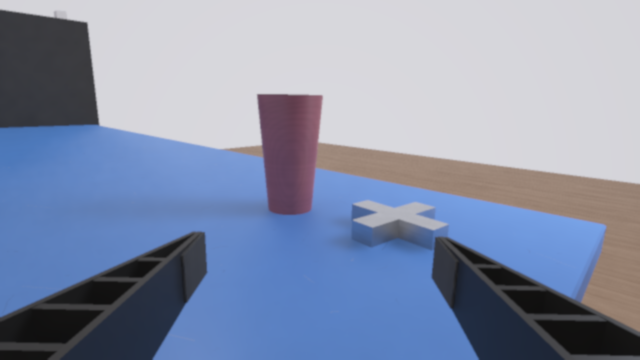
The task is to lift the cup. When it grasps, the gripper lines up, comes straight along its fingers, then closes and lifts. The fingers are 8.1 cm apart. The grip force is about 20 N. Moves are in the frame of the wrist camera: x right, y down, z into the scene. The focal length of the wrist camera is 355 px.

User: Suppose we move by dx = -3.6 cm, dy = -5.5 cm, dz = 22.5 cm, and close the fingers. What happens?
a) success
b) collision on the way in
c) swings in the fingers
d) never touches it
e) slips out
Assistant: a

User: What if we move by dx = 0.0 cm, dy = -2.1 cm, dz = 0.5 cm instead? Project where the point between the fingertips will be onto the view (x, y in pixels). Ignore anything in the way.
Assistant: [319, 195]

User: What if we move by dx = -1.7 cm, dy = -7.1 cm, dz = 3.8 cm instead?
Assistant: [283, 84]

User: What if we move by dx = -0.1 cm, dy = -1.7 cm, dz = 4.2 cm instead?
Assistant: [318, 200]

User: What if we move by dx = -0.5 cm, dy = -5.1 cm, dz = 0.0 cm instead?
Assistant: [304, 112]

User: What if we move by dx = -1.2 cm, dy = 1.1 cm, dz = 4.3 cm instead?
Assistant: [294, 258]

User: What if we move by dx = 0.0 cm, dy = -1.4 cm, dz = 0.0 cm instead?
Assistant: [319, 216]

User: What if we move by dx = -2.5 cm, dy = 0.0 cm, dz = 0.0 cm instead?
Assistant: [250, 254]
